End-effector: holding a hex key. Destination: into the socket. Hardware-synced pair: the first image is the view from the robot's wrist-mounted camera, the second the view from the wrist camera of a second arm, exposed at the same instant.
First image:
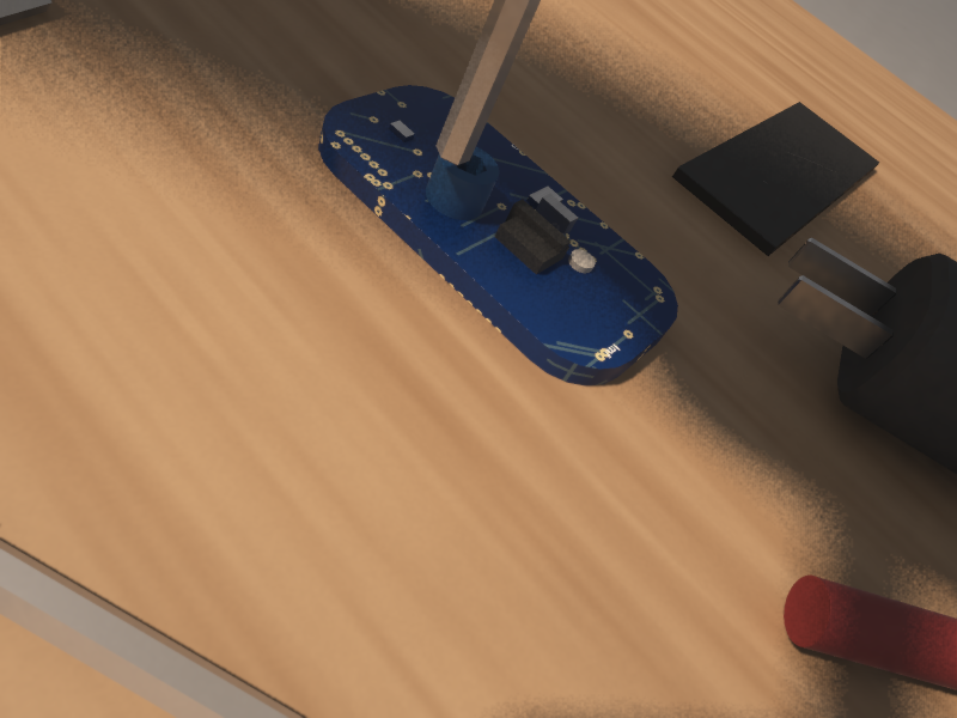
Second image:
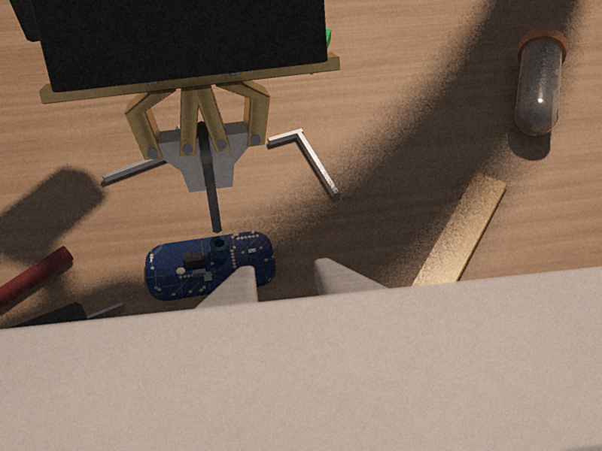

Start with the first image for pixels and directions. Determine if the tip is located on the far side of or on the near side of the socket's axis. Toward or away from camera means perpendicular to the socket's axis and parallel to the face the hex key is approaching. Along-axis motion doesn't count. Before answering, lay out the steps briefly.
The first image: tip at (452, 154), socket at (469, 163)
The second image: tip at (217, 229), socket at (219, 243)
Let g be the gap along the axis, d the offset away from the first image's camera, and s the offset to the right in the first image
s ≈ -2.9 mm
In the first image it looks 0.0 mm out along the axis: 0.83 g + 0.56 d + 0.01 s = 0.0
In the second image it looks 7.0 mm out along the axis: 0.61 g - 0.69 d - 0.39 s = 7.0
Solving: g = 3.6 mm, d = -5.3 mm
Final answer: near side

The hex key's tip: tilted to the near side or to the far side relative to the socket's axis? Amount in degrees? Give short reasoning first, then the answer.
Tip at (452, 154)
20 mm back along its center line: (504, 31)
If it were straight, that would be at (500, 32)
The difference has a component of 2.7 px to the far side
At about 3.48 px/mm, that's 2.7 / 3.48 = 0.8 mm
Its back end leans asin(0.8 / 20) = 2° that way, so its tip points to the near side
Final answer: near side, 2 deg

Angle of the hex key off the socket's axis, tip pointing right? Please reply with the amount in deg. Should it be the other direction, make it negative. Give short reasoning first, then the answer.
Tip at (452, 154)
20 mm back along its center line: (504, 31)
If it were straight, that would be at (500, 32)
The difference has a component of 3.0 px right
At about 7.75 px/mm, that's 3.0 / 7.75 = 0.4 mm
Its back end leans asin(0.4 / 20) = 1° that way, so its tip points left
Final answer: -1
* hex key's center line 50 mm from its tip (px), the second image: (207, 164)
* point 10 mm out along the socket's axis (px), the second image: (217, 231)
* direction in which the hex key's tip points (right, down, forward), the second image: [-0.02, 0.59, 0.80]
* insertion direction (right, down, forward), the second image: [-0.01, 0.63, 0.78]
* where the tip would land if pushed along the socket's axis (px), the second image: (217, 234)
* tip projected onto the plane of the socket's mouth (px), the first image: (444, 173)
